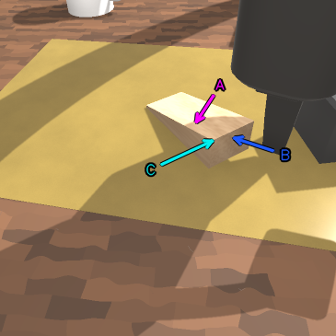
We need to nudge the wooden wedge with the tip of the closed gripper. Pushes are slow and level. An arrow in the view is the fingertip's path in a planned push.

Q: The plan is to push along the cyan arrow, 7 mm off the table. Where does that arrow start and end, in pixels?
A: From (161, 164) to (212, 141)

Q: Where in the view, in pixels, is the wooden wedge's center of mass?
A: (202, 125)

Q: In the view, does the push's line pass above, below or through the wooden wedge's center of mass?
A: Below it

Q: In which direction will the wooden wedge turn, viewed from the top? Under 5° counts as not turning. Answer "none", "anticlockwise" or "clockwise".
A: anticlockwise
